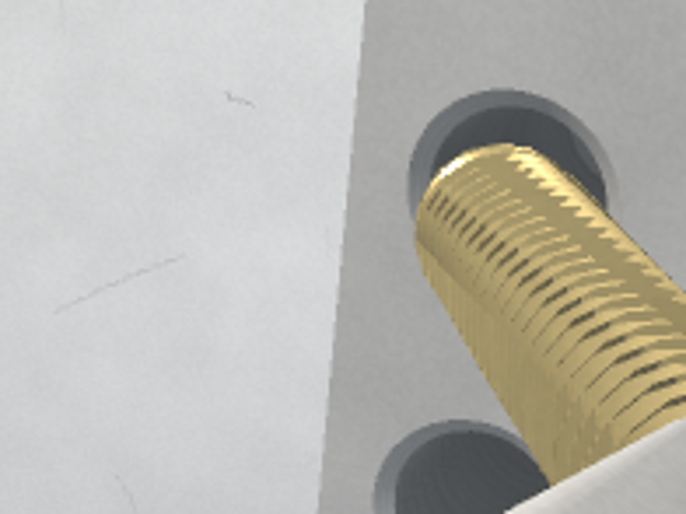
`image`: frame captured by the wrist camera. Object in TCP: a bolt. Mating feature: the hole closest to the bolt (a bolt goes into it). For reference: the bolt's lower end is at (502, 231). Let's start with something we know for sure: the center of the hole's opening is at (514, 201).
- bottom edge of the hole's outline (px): (522, 290)
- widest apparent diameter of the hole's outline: 190 px
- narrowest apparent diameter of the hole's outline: 170 px
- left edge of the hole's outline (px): (425, 200)
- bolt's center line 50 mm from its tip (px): (628, 395)
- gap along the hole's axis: 5.2 mm
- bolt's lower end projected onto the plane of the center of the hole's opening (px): (515, 222)
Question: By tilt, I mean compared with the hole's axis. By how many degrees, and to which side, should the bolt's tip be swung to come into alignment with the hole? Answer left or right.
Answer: 26.5 degrees, right
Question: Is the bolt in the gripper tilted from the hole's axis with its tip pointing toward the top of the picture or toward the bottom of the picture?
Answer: up
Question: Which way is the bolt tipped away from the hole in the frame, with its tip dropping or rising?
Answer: rising
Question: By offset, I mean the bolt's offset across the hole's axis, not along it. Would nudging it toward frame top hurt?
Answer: No
